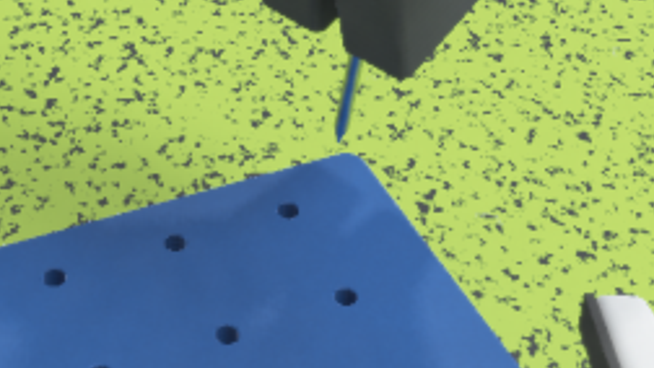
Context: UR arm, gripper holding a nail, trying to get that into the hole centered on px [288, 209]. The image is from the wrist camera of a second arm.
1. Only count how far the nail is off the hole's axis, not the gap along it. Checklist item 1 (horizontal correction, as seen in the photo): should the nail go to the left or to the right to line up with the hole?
Left

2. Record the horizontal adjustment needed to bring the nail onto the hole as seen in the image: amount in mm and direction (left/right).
6 mm left

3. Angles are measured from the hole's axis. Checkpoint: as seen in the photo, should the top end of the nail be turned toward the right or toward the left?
left

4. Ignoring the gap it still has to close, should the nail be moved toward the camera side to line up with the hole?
Yes
